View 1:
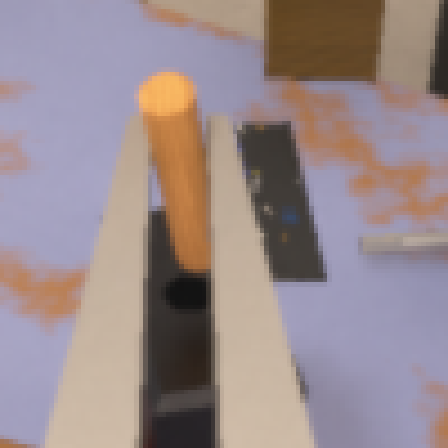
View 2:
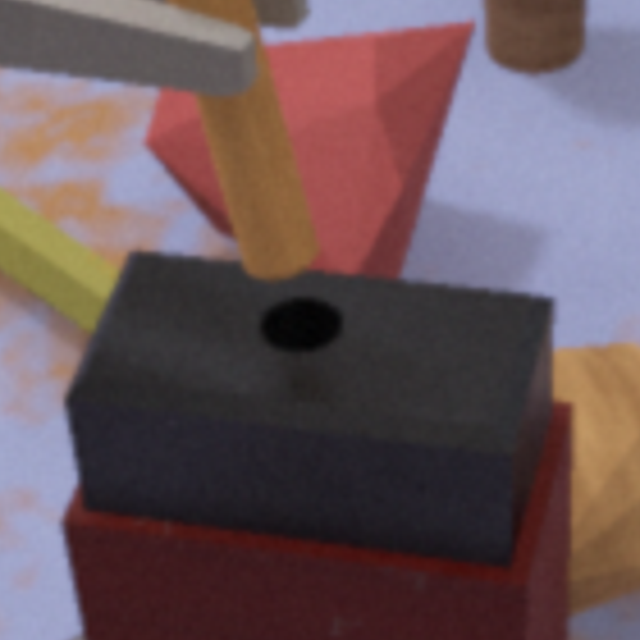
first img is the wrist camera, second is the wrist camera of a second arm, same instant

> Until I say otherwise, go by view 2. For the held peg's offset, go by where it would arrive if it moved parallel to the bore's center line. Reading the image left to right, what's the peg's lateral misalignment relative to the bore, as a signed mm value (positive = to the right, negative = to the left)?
-1.1 mm
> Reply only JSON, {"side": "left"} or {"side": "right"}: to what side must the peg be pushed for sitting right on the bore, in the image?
{"side": "right"}
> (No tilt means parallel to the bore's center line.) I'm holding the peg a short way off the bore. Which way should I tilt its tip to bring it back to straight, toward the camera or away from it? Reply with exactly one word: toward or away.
away
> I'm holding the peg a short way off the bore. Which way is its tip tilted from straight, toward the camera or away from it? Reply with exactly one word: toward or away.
toward
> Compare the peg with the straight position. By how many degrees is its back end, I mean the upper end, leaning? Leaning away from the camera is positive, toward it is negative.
+15°
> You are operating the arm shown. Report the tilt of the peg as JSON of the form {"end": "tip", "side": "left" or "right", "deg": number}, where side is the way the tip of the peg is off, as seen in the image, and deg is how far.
{"end": "tip", "side": "right", "deg": 10}
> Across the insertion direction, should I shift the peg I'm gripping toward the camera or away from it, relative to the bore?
I should shift it away from the camera.
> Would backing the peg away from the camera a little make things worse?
No
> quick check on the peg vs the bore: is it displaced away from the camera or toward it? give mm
toward the camera, 1.1 mm
